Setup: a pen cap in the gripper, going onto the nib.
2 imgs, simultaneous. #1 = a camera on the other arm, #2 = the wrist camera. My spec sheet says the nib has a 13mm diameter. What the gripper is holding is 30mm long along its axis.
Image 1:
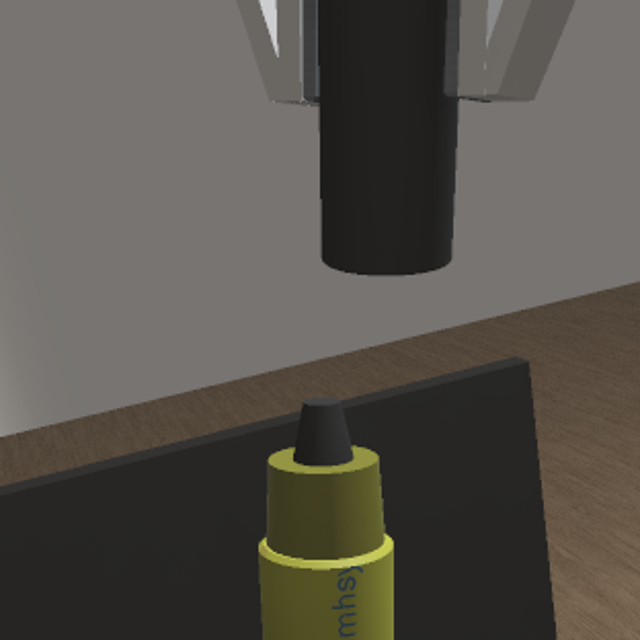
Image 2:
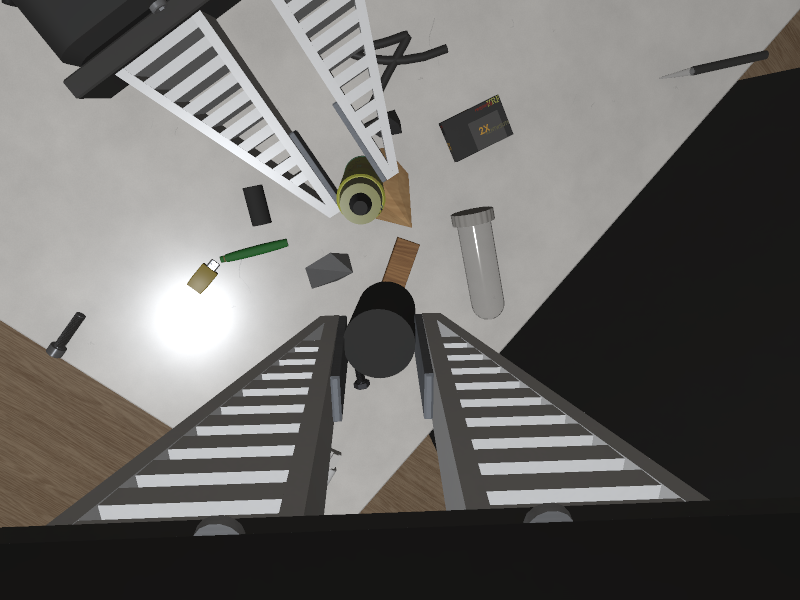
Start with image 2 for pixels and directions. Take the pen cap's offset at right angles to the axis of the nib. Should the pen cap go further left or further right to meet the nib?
left
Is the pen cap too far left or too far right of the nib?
right
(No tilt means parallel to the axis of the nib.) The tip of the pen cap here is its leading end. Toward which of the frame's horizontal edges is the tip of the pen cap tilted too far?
Toward the bottom edge
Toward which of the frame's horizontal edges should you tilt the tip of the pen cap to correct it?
Toward the top edge
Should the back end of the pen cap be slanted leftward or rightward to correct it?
It should be slanted rightward.
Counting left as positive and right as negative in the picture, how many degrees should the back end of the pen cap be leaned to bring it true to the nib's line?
-5°
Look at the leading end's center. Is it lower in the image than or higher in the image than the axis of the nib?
Lower
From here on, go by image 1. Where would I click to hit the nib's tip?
(321, 401)
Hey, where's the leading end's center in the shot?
(386, 260)
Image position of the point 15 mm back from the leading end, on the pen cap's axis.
(388, 124)
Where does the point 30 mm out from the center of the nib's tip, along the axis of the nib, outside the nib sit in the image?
(313, 79)
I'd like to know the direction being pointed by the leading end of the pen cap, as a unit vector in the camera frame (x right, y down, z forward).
[0.01, 0.86, 0.52]
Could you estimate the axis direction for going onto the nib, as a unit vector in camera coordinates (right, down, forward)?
[0.02, 0.92, 0.39]
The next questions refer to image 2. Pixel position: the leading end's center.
(386, 309)
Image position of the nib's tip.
(360, 207)
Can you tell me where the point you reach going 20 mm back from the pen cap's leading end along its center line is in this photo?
(381, 330)
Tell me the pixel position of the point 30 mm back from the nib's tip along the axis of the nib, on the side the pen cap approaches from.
(358, 231)
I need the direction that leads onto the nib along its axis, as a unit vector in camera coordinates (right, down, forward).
[-0.06, -0.34, 0.94]
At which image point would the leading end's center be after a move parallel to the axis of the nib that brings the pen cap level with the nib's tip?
(385, 295)
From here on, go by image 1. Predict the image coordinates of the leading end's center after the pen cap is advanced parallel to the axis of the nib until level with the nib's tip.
(386, 356)
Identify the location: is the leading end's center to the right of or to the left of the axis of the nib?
Right
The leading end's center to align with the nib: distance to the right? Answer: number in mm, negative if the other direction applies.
-7.4
